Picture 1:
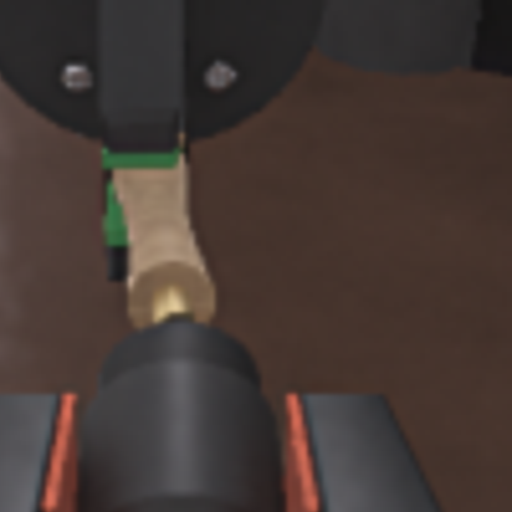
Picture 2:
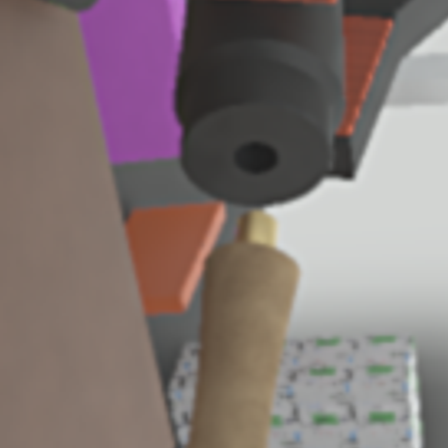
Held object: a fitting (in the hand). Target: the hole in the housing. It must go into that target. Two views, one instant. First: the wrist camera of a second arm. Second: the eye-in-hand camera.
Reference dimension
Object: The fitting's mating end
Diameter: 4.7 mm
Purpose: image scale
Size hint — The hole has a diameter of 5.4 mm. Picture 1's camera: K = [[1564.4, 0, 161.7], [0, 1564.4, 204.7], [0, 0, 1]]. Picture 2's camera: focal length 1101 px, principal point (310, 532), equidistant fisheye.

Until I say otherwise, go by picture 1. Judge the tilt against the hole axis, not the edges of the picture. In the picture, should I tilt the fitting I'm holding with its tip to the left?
Yes

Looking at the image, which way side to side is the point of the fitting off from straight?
Right

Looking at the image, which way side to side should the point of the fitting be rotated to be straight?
Left

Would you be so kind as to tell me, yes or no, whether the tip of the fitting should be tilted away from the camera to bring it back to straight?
Yes

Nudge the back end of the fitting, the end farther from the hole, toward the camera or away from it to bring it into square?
Toward the camera

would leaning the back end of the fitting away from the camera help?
no
